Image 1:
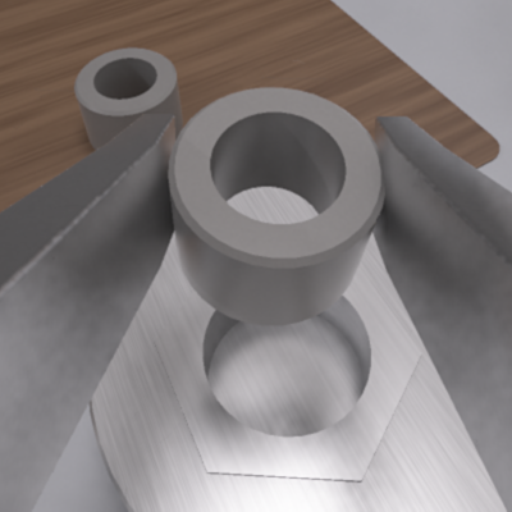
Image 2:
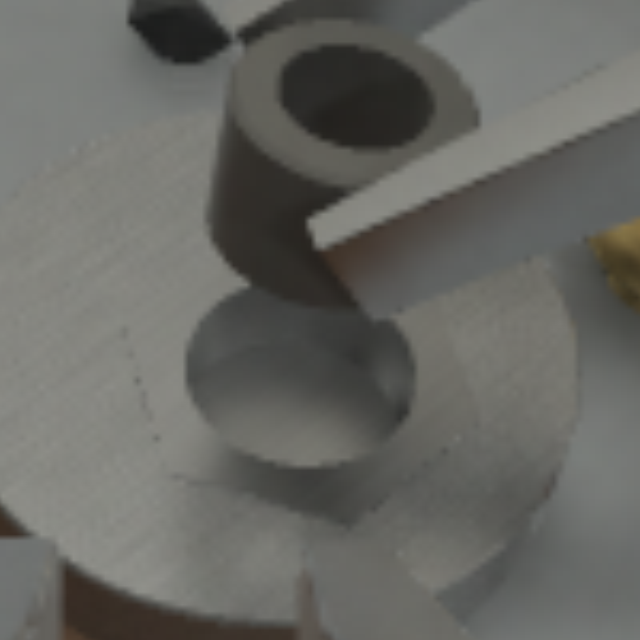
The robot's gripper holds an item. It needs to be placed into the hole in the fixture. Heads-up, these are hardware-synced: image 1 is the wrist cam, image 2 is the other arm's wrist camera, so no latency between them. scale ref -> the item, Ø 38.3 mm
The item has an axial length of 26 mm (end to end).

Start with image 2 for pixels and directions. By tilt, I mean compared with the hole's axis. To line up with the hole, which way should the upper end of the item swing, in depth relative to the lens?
Toward the lens

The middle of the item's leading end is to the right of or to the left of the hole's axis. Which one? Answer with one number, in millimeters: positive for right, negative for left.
-0.7

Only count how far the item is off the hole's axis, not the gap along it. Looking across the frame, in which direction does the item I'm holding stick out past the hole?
To the left.

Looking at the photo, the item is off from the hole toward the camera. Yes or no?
Yes

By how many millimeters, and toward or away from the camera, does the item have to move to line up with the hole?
5.5 mm away from the camera.
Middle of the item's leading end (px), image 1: (268, 235)
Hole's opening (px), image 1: (286, 347)
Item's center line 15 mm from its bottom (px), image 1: (273, 196)
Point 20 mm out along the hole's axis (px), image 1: (288, 309)
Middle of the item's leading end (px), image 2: (322, 223)
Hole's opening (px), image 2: (300, 369)
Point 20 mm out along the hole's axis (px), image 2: (312, 301)
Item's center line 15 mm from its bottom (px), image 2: (341, 151)
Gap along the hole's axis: 46.0 mm
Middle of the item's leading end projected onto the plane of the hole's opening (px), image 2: (292, 392)
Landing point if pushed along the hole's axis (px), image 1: (268, 336)
